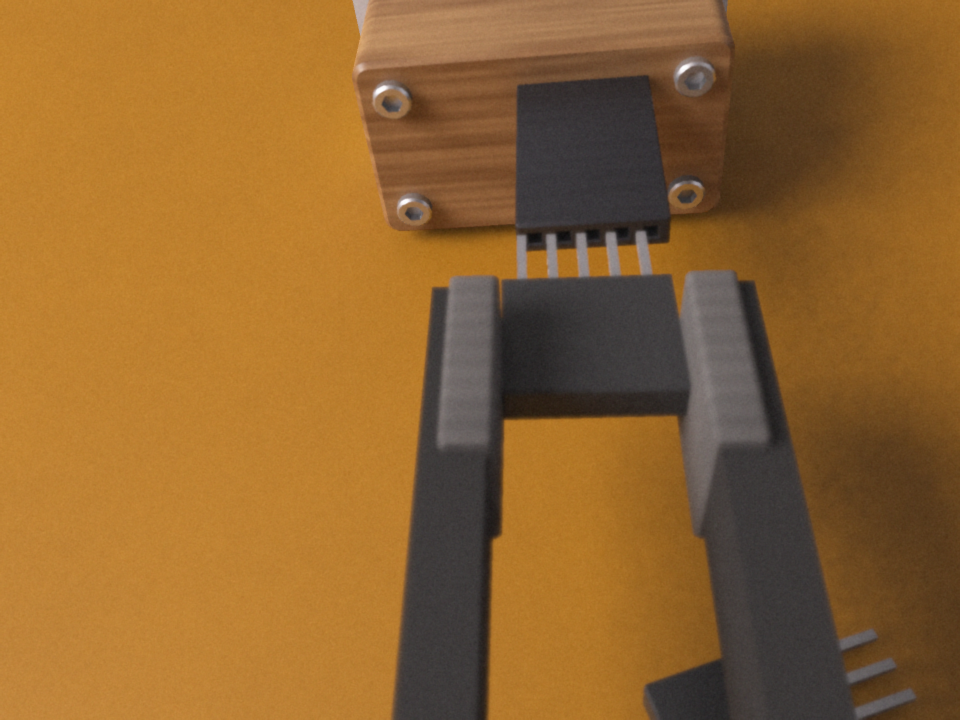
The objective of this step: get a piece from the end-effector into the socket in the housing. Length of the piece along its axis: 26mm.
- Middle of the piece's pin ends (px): (580, 236)
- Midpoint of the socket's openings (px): (592, 235)
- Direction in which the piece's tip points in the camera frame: [0.02, -0.73, 0.68]
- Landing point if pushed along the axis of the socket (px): (580, 223)
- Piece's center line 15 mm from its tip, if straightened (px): (586, 329)

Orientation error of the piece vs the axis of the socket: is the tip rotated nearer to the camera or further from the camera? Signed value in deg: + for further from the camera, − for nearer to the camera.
1.4

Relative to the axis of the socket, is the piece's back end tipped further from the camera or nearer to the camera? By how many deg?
1.4° nearer

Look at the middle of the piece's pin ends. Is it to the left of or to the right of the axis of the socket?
Left

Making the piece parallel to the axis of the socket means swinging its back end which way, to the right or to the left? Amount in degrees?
1.0° left

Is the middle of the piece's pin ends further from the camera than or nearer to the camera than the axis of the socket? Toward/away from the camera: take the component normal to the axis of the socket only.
Nearer

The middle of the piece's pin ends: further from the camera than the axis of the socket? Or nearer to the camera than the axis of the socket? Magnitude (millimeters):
2.1 mm nearer

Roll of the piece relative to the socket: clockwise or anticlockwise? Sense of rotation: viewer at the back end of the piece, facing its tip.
Clockwise

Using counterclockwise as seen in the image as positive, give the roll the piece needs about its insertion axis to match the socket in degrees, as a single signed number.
2.7
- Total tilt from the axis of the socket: 1.7°
